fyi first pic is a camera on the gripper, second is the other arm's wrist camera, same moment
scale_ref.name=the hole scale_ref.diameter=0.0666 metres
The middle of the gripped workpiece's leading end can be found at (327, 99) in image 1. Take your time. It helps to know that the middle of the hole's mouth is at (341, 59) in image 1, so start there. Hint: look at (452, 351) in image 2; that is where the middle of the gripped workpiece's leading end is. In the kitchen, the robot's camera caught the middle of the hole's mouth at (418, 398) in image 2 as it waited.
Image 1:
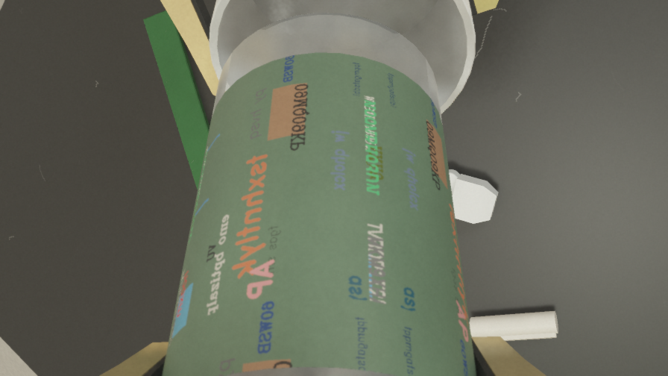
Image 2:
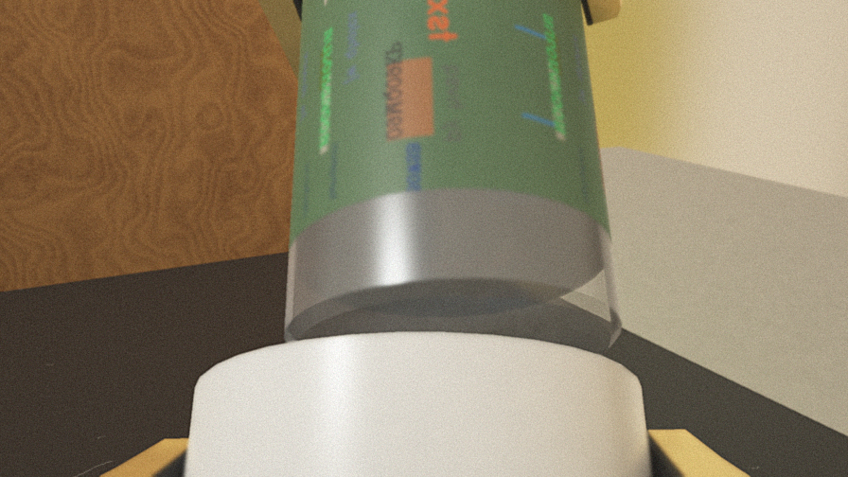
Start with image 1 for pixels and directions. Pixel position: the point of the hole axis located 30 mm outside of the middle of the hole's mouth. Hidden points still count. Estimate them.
(338, 140)

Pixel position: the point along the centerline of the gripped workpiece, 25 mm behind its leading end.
(325, 170)

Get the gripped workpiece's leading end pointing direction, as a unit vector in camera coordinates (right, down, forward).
[0.01, -0.77, 0.64]

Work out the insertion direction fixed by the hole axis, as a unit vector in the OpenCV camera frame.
[0.03, -0.77, 0.63]

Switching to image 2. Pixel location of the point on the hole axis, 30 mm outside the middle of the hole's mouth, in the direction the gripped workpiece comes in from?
(418, 233)

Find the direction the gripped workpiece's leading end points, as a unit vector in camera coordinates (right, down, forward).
[0.02, 0.91, -0.42]

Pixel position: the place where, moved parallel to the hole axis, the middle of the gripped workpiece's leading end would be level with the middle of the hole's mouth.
(453, 404)

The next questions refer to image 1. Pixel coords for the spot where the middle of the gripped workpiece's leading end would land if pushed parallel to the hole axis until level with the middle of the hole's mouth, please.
(329, 77)

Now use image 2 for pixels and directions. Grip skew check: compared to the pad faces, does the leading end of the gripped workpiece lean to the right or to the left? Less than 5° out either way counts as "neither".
neither

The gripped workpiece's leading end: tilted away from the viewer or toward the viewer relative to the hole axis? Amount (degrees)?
Toward, 0.3°

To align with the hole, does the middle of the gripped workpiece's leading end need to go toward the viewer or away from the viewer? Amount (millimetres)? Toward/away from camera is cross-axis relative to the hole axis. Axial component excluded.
Toward, 4.0 mm

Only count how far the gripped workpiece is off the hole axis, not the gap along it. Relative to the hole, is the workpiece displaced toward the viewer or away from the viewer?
Away from the viewer

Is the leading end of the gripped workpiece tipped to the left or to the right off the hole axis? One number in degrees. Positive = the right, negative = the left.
0.9

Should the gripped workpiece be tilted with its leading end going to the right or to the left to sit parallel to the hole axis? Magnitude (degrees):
Left, 0.9°
